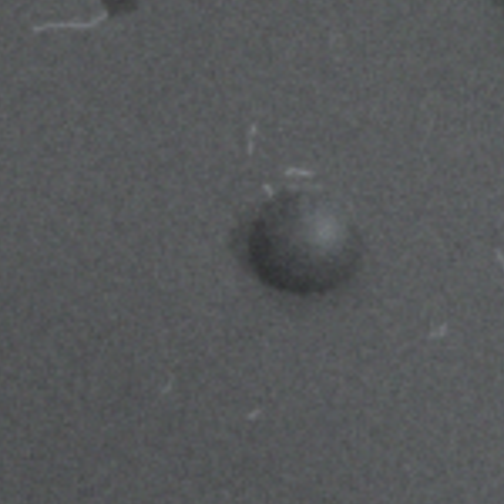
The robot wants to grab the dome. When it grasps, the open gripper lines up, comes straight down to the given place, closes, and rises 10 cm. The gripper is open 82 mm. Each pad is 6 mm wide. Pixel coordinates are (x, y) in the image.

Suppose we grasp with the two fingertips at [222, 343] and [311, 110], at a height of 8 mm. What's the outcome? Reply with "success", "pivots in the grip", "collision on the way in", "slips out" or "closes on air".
slips out
